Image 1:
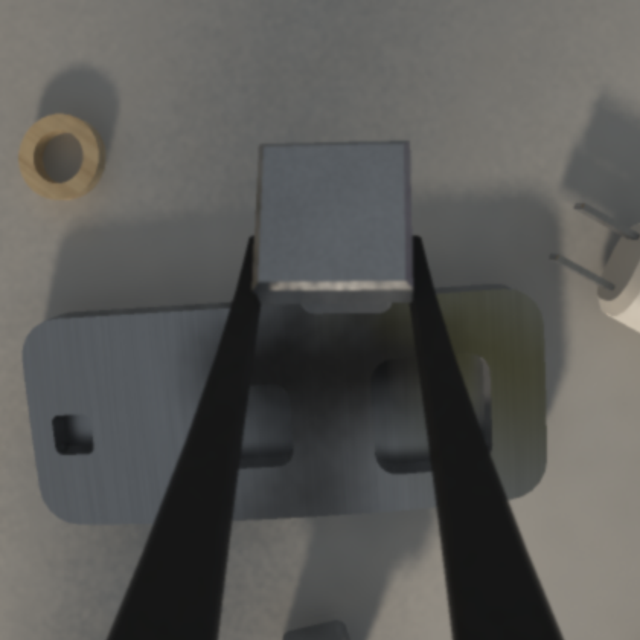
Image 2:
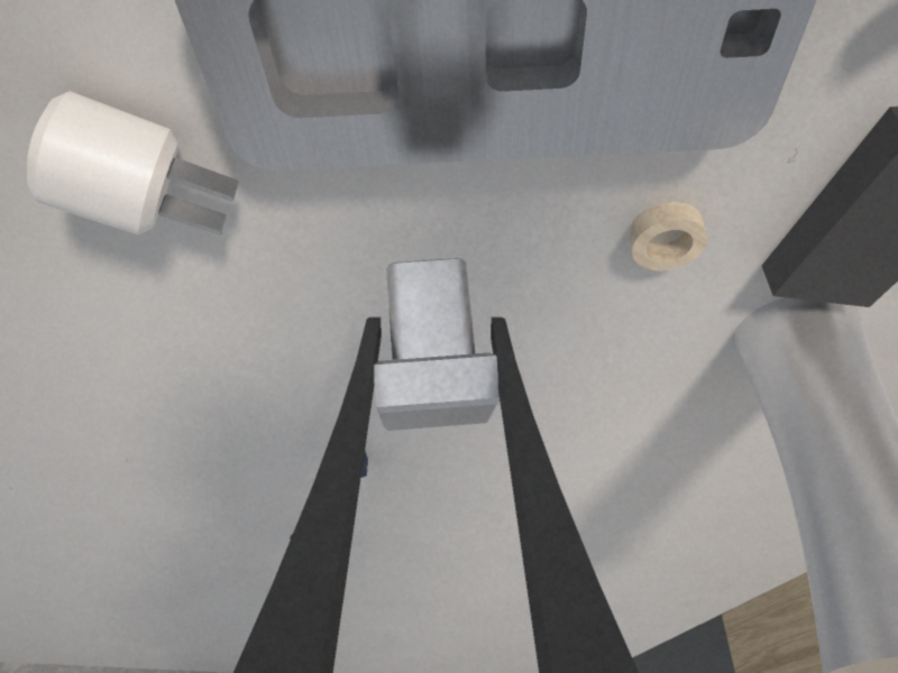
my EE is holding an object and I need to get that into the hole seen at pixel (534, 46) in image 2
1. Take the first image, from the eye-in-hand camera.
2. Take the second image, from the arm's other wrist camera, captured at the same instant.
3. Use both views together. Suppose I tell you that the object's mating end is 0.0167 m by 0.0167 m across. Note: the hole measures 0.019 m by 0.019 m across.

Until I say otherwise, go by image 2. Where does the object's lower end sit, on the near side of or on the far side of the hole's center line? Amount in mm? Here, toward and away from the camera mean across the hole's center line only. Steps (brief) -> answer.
Image 2: leading end at (426, 274), hole at (534, 46)
Image 1: leading end at (346, 269), hole at (248, 427)
Let g be the gap along the axis, d the offset away from image 2's camera, and s the offset to the right in image 2
s ≈ -23.9 mm
In image 2 it looks 40.0 mm out along the axis: 0.51 g + 0.85 d + 0.14 s = 40.0
In image 1 it looks -33.0 mm out along the axis: 0.27 g - 0.88 d + 0.39 s = -33.0
Solving: g = 26.6 mm, d = 35.1 mm
So: 35.1 mm to the far side
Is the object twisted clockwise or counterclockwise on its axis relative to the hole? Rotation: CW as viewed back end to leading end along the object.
clockwise
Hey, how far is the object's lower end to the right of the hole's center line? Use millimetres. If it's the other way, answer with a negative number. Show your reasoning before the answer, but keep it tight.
Leading end at (426, 274), hole at (534, 46)
Gap along the axis ≈ 26.6 mm
Pushed straight in, it lands at (428, 192)
Its miss has a component of 110.2 px left
Scale that way ≈ 4.62 px/mm
Offset = 110.2 / 4.62 = 23.9 mm
So: -23.9
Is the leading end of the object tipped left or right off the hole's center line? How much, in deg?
4° left
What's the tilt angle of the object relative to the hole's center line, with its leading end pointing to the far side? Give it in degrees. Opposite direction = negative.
-20
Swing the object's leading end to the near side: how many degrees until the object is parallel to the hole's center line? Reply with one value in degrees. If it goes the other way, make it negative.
-20
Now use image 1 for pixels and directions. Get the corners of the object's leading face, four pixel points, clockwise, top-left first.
(302, 226), (391, 225), (392, 313), (300, 314)
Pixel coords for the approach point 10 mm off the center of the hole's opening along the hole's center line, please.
(244, 439)
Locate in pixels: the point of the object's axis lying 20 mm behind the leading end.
(338, 235)
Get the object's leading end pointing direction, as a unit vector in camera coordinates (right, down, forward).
[0.08, 0.28, 0.96]
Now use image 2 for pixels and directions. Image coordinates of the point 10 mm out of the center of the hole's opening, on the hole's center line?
(538, 75)
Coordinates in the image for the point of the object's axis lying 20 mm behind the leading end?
(433, 364)
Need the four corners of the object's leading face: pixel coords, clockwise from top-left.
(385, 262), (466, 256), (462, 286), (389, 291)
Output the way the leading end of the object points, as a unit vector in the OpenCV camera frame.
[-0.08, -0.95, 0.29]
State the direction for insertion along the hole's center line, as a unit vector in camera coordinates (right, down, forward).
[0.01, -0.80, 0.60]
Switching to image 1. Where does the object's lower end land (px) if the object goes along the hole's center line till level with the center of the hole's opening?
(343, 260)
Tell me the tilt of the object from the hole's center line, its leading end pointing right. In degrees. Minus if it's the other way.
5
